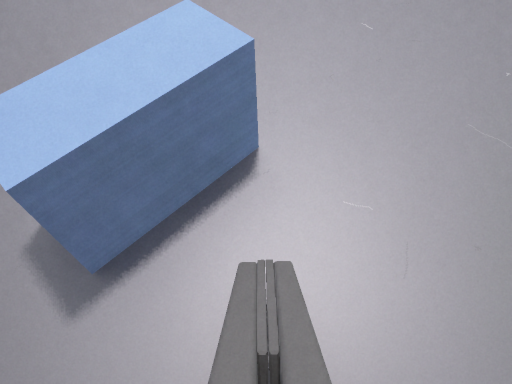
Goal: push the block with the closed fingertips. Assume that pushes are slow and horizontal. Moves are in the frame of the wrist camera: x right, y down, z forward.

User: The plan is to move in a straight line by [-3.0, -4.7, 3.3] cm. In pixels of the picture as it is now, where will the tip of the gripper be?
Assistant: [183, 129]

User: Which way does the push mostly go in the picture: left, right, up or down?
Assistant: up

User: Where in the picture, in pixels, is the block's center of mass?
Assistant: [139, 135]

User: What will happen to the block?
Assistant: It slides, and turns counterclockwise by about 35° (seen from above).

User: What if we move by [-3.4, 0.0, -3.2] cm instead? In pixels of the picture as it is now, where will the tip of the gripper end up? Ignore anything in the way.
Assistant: [97, 314]

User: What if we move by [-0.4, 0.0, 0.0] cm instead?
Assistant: [252, 277]
